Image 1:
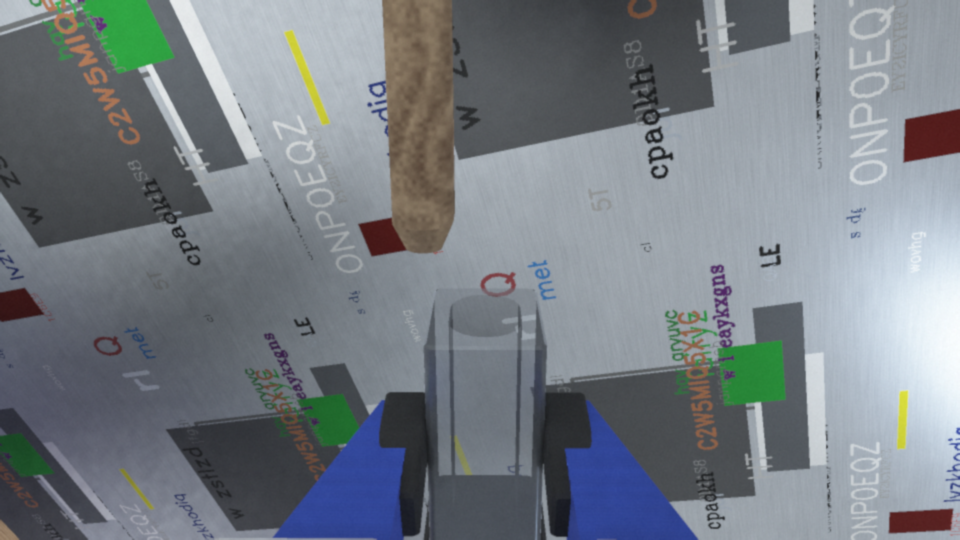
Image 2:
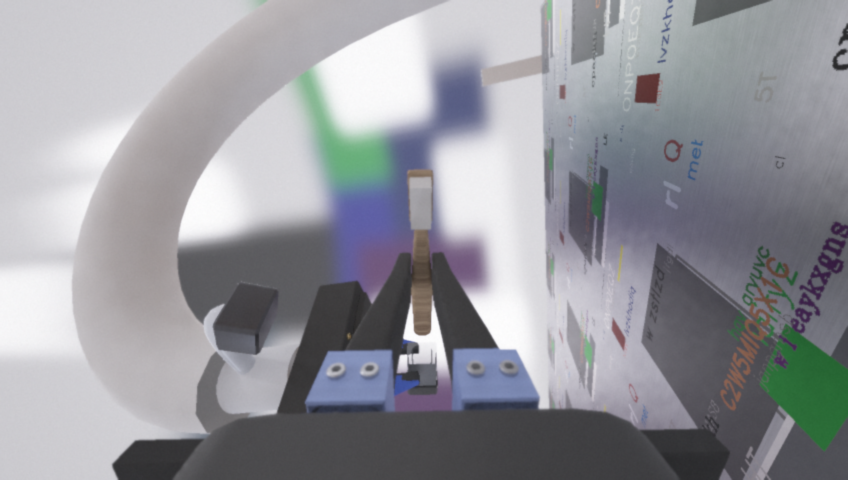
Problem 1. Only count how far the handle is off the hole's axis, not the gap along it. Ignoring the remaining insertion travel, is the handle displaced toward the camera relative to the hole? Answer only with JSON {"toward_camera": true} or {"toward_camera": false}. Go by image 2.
{"toward_camera": false}

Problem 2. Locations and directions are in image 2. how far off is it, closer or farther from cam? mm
farther, 8.4 mm

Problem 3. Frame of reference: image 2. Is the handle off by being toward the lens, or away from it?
Away from the lens, 8.4 mm.

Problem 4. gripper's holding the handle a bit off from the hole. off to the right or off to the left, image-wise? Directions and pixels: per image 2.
to the right

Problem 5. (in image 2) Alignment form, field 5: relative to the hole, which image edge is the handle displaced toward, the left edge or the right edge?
Right edge
